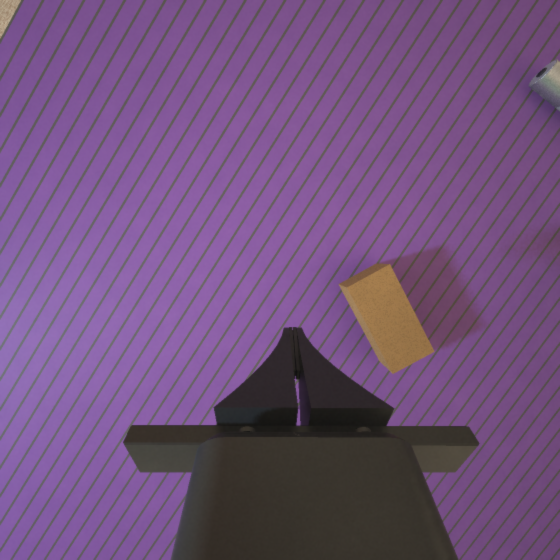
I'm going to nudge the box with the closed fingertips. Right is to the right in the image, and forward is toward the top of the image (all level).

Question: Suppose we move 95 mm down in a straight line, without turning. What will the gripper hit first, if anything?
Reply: The table
